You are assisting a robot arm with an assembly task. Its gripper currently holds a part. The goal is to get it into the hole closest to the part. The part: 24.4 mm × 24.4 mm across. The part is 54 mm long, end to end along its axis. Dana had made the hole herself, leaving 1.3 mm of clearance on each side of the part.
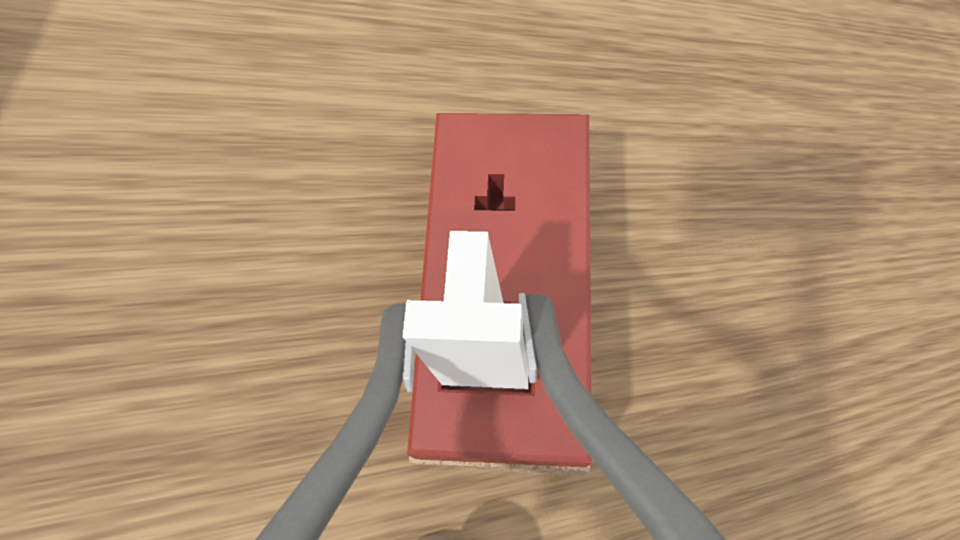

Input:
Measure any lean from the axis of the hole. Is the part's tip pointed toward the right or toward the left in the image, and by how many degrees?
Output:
Toward the right, 2°
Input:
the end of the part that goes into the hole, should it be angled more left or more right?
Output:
left
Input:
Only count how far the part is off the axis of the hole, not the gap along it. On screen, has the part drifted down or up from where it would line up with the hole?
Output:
Down
